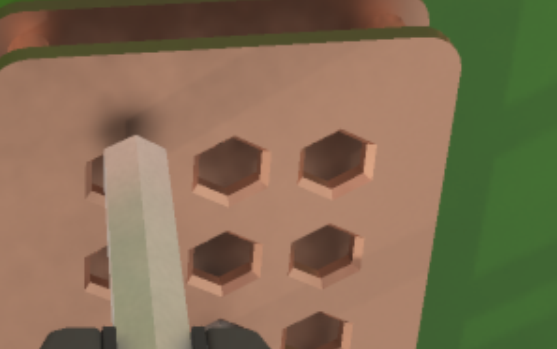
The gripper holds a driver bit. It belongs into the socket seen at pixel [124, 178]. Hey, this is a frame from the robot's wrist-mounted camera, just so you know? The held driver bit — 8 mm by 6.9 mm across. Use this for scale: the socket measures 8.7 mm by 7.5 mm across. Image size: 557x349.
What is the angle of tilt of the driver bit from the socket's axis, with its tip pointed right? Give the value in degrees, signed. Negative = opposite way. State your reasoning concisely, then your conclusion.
Tip at (134, 160)
20 mm back along its center line: (147, 298)
If it were straight, that would be at (166, 294)
The difference has a component of 19.4 px left
At about 10.19 px/mm, that's 19.4 / 10.19 = 1.9 mm
Its rear end leans asin(1.9 / 20) = 5° that way, so its tip points right
=> +5
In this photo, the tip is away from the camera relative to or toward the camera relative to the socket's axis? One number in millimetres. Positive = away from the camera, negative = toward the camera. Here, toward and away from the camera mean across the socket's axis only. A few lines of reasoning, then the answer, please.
Tip at (134, 160), socket at (124, 178)
Gap along the axis ≈ 2.5 mm
Pushed straight in, it lands at (130, 145)
Its miss has a component of 30.9 px toward the camera
Scale that way ≈ 6.83 px/mm
Offset = 30.9 / 6.83 = 4.5 mm
=> -4.5
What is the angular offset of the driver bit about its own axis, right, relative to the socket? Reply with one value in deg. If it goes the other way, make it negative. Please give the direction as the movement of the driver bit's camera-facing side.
0
